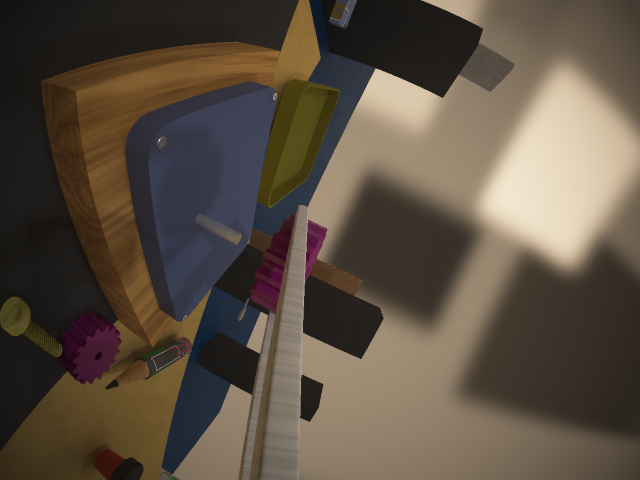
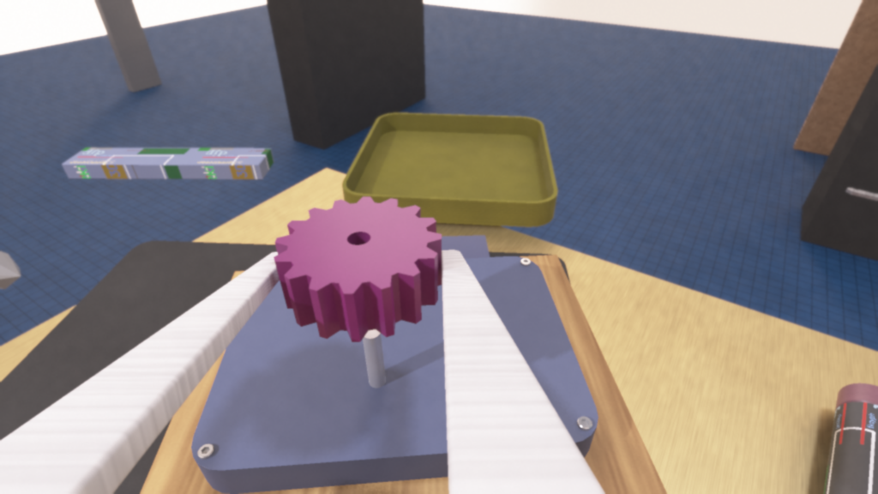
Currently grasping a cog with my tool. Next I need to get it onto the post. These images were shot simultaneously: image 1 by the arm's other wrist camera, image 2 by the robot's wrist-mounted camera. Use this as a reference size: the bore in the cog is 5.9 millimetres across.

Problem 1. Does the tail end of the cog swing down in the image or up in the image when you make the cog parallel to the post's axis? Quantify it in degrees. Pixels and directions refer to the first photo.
Down, 0.1°
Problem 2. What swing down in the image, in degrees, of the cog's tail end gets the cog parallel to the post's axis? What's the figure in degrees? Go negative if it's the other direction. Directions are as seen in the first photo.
0.1
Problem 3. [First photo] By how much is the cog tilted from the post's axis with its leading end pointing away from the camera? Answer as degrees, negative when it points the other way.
-0.1
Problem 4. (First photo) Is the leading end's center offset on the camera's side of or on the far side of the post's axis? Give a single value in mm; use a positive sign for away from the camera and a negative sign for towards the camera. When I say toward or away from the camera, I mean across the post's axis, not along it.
-0.1
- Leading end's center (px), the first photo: (274,257)
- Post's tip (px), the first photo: (238,239)
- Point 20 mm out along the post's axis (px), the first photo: (278,259)
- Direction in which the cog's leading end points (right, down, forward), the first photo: [-0.90, -0.43, 0.06]
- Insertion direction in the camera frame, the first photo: [-0.90, -0.43, 0.06]
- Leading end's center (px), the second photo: (364,284)
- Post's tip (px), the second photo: (371,331)
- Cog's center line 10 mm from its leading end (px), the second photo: (361,254)
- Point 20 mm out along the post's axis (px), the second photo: (364,278)
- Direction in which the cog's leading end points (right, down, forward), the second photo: [0.01, 0.81, 0.59]
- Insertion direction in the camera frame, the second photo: [0.01, 0.81, 0.59]
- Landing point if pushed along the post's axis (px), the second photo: (371,332)
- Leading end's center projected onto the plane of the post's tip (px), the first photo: (238,239)
